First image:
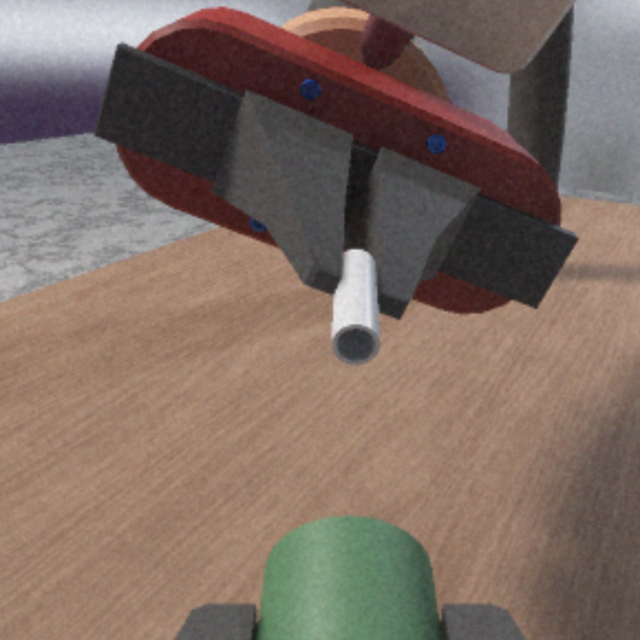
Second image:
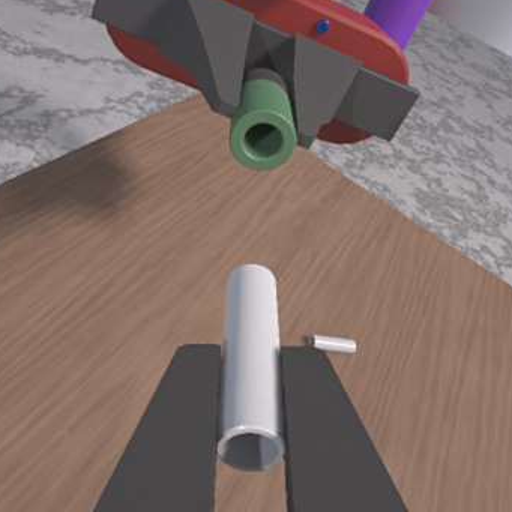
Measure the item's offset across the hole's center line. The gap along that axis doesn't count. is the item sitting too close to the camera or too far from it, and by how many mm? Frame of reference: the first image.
too far from the camera, 3.2 mm
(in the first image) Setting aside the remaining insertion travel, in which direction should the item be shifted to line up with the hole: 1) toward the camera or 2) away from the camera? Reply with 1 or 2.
1
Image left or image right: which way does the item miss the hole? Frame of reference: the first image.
Image right
